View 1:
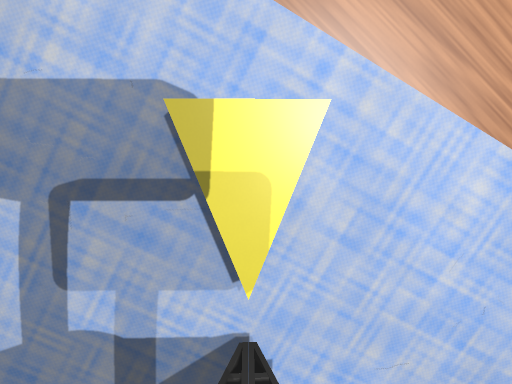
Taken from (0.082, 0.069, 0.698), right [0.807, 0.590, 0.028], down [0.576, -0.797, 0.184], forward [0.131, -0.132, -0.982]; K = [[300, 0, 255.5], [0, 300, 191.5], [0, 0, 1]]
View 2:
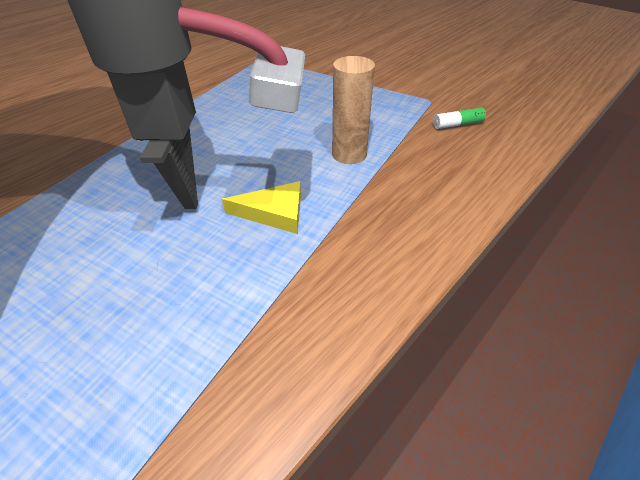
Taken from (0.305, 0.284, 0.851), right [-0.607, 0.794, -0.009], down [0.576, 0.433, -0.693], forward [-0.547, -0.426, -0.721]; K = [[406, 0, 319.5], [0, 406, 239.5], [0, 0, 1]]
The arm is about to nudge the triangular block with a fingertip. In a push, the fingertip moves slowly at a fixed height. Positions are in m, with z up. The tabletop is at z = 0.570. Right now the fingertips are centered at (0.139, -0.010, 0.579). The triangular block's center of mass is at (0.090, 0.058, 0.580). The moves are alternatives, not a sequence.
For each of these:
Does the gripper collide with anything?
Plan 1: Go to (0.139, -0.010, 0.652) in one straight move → No
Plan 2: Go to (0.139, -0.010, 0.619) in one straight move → No
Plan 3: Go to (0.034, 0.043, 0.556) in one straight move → Yes
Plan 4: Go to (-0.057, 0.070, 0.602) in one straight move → Yes
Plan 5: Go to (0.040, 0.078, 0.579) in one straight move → Yes
